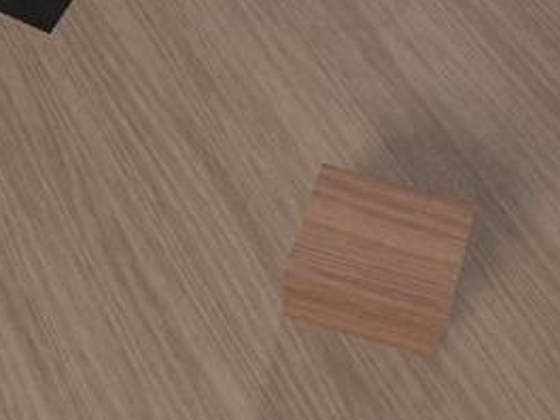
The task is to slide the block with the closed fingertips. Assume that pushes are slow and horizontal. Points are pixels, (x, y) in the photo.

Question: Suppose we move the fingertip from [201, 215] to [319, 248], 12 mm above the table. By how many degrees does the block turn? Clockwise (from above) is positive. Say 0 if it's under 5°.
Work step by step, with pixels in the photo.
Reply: In the photo, it goes mostly right.
The center of mass is at [376, 261].
The push's line passes through the center of mass.
Pushing right, through the center of mass, slides it with almost no turn.
Answer: 0
